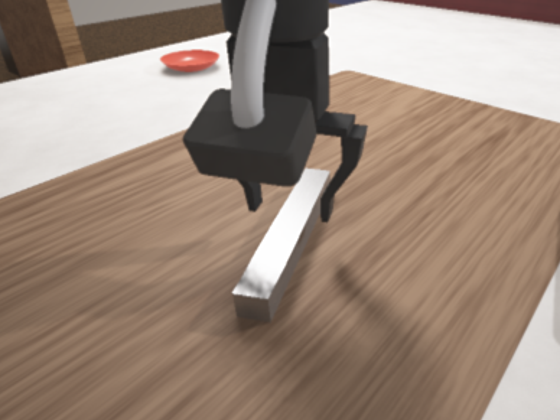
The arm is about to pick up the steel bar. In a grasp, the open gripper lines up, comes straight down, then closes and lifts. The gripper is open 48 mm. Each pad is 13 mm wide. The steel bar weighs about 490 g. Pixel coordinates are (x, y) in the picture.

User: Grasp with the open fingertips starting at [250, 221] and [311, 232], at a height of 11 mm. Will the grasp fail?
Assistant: No.
